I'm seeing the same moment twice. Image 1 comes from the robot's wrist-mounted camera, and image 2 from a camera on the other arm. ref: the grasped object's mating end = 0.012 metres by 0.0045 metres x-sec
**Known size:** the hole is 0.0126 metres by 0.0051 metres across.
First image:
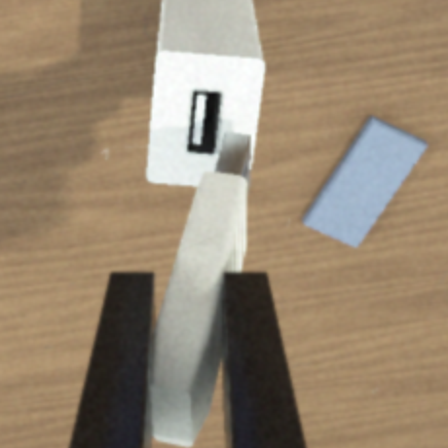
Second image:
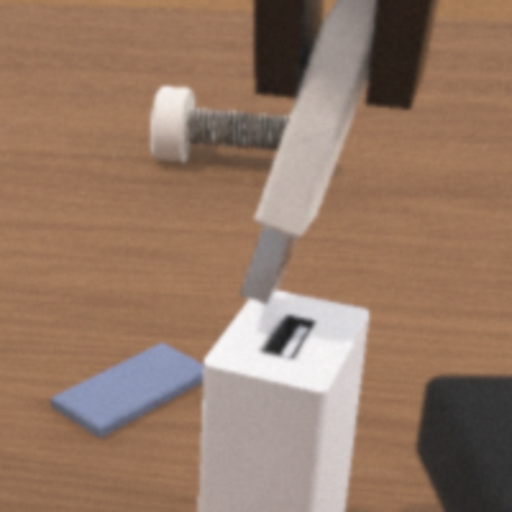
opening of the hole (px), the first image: (204, 122)
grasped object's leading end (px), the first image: (238, 157)
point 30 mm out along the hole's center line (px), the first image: (206, 228)
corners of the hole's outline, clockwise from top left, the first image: (192, 89), (222, 92), (214, 154), (186, 152)
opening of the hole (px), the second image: (289, 336)
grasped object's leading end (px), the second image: (260, 290)
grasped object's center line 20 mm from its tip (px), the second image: (303, 169)
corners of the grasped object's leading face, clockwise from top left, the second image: (254, 275), (280, 285), (266, 306), (238, 295)
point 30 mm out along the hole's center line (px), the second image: (305, 150)
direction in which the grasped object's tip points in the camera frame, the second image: [-0.27, 0.89, 0.38]
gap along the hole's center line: 4.8 mm
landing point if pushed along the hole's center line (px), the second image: (258, 316)
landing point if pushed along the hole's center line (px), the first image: (236, 143)
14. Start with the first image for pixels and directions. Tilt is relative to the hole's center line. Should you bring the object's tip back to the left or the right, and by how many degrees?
The left, 13.6°
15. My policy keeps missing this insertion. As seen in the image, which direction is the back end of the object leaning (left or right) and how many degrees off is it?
Left, 13.6 degrees
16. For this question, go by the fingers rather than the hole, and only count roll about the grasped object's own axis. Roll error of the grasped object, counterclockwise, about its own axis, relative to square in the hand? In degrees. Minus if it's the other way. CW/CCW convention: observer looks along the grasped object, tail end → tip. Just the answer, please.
1.4
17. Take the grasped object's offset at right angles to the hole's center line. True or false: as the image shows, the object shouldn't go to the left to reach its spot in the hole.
False
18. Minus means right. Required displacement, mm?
5.6 mm
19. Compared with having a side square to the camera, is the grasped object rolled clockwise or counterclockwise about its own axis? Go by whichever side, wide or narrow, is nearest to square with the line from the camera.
counterclockwise
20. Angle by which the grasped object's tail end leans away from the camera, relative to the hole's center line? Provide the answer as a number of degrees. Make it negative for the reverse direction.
11.0
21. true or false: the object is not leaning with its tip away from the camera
true
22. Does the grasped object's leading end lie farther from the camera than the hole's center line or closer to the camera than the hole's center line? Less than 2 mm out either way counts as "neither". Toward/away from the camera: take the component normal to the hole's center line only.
farther
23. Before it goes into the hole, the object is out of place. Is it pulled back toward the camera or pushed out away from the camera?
Pushed out
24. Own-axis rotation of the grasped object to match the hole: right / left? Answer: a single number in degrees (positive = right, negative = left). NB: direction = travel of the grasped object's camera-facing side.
5.1
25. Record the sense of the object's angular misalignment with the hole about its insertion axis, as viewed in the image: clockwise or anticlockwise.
anticlockwise
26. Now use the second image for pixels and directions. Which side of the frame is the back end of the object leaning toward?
Right
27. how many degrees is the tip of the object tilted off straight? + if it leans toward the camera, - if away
+9.3°
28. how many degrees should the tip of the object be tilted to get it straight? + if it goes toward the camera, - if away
-9.3°
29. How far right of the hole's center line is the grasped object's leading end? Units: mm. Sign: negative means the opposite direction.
-5.0
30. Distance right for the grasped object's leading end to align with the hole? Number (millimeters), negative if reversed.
5.0
